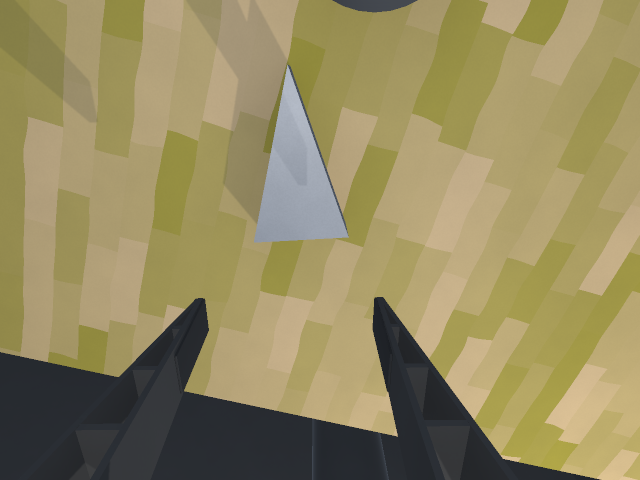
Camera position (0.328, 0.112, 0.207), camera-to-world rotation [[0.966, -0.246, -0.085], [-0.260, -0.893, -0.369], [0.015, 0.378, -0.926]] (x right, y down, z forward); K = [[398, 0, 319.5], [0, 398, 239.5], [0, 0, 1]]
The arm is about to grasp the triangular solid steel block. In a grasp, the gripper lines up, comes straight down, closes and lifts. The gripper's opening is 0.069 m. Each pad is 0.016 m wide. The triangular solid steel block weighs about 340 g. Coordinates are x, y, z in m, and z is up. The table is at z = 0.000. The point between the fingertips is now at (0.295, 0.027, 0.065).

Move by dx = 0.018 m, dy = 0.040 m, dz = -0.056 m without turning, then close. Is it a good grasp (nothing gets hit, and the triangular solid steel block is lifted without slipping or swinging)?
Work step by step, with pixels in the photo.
Open fingertips: (240, 179) and (377, 179)
Their height above the table: 0.010 m
Way in: clear.
The fingers overlap it by 0.012 m from their tips.
Width at the pads: 0.035 m
Once gripped, the pads press on it about 15° from head-on.
Weight: about 340 g
Center of mass: (298, 182), 0.001 m horizontally from the middle of where it's gripped
The pads can hold that.
Answer: Yes.
